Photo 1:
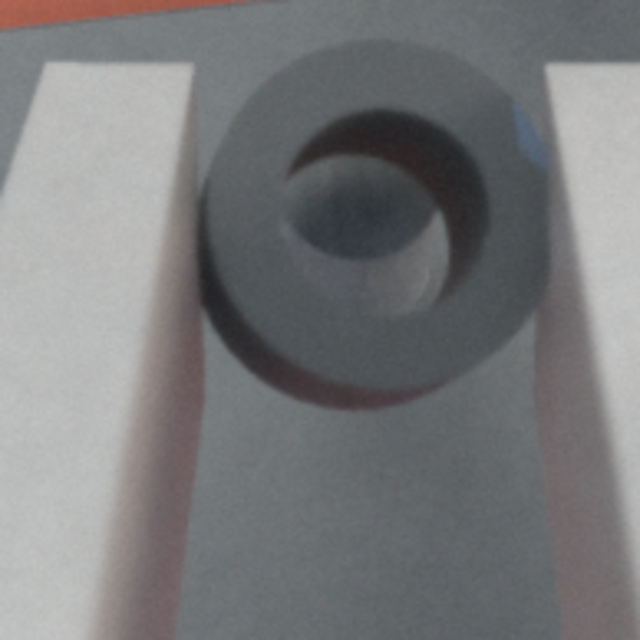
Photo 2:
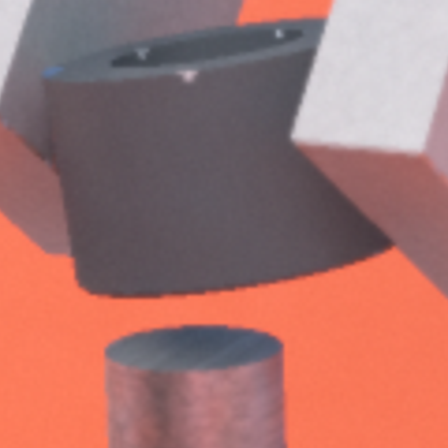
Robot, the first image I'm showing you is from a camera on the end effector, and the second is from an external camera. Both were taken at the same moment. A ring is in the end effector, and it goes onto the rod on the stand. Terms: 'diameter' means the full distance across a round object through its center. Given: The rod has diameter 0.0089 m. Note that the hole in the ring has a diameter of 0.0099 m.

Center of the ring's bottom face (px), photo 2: (240, 262)
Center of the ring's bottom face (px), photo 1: (353, 249)
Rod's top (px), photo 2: (193, 347)
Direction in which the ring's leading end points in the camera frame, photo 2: [0.16, 0.98, 0.13]
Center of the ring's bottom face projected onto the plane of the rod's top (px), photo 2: (243, 327)
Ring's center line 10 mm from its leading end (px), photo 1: (382, 215)
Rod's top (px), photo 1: (359, 178)
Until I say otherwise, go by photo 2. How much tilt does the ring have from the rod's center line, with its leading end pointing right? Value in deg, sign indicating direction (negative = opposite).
7
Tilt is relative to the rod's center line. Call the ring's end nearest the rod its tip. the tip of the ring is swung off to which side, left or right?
right
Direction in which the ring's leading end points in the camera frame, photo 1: [-0.17, 0.22, 0.96]
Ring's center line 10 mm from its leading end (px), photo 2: (209, 66)
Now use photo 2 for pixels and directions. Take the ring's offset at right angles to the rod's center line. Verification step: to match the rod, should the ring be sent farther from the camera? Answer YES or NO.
NO
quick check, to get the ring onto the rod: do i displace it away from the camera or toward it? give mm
toward the camera, 4 mm
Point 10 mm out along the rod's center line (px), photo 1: (358, 137)
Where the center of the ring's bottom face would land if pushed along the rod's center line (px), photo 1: (354, 260)
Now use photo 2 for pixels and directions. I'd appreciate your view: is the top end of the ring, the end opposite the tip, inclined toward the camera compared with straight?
No
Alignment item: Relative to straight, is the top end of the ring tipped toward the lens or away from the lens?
The top end is tipped 5° away from the lens.
